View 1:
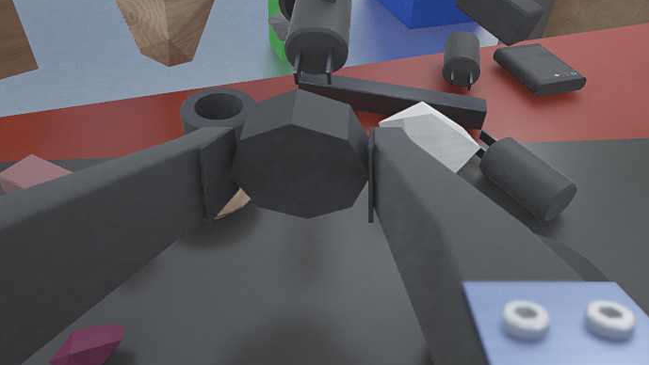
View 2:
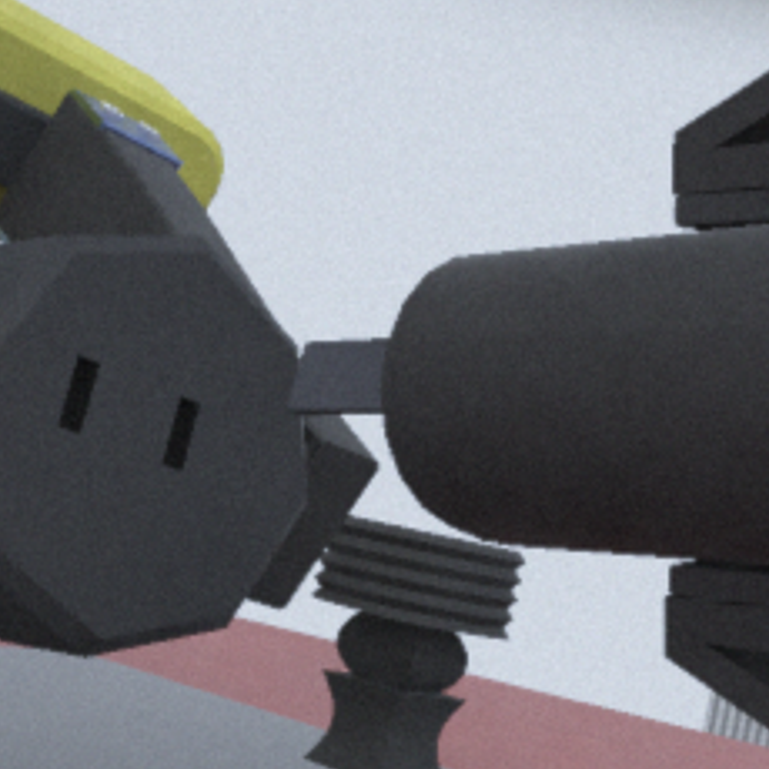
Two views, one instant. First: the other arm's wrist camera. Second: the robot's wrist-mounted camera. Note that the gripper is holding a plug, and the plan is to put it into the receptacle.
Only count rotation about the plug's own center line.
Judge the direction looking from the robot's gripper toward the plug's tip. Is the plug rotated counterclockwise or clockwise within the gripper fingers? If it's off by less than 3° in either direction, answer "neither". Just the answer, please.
clockwise

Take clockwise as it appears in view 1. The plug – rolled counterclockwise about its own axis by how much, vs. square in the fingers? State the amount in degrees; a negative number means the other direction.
+19

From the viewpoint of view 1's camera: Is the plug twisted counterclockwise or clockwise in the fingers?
counterclockwise
